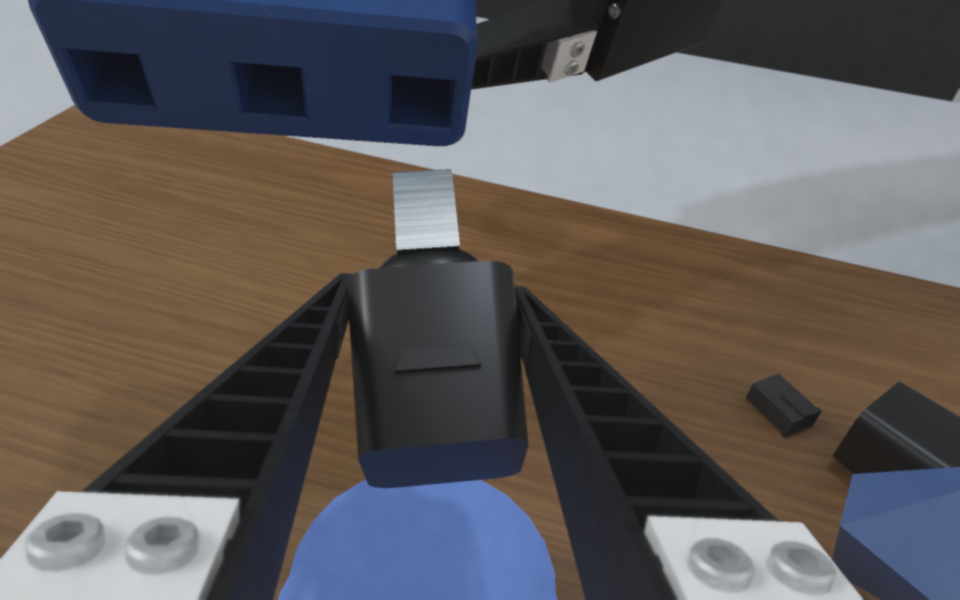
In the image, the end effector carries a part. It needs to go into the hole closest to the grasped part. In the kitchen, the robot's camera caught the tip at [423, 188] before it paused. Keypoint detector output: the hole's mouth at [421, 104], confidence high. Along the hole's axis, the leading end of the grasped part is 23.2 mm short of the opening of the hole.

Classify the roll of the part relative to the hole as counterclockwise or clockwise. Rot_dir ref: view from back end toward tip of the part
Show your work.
Across its tip, its midline runs from [396, 189] to [450, 186]
Matched to the hole, that would run from [396, 188] to [450, 188]
So it's rolled about 6° counterclockwise
Answer: counterclockwise

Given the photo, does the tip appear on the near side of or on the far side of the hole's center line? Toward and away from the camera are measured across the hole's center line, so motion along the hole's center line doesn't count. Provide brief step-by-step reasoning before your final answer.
Tip at [423, 188], hole at [421, 104]
Gap along the axis ≈ 23.2 mm
Pushed straight in, it lands at [424, 122]
Its miss has a component of 17.3 px to the far side
Scale that way ≈ 2.89 px/mm
Offset = 17.3 / 2.89 = 6.0 mm
Answer: far side

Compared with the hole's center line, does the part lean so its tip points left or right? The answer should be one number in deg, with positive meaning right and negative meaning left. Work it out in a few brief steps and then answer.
Tip at [423, 188]
50 mm back along its center line: [437, 373]
If it were straight, that would be at [419, 368]
The difference has a component of 18.7 px right
At about 4.72 px/mm, that's 18.7 / 4.72 = 4.0 mm
Its back end leans asin(4.0 / 50) = 5° that way, so its tip points left
Answer: -5

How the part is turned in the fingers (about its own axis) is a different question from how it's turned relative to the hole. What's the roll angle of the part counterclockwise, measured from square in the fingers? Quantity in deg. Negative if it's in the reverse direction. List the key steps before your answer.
Across its tip, its midline runs from [396, 189] to [450, 186]
Square in the fingers, that would run from [396, 188] to [450, 188]
So it's rolled about 5° counterclockwise
Answer: 5
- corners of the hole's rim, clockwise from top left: [390, 77], [455, 82], [449, 129], [389, 125]
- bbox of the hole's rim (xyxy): [389, 77, 455, 129]
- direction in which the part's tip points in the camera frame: [-0.10, -0.87, 0.48]
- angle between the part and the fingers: 41°
